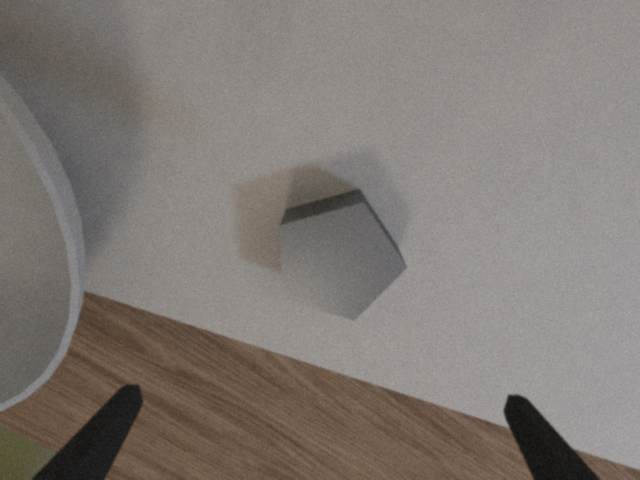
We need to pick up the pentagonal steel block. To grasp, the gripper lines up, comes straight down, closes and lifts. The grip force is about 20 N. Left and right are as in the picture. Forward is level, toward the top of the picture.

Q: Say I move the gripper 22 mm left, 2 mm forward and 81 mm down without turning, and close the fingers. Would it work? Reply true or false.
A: false
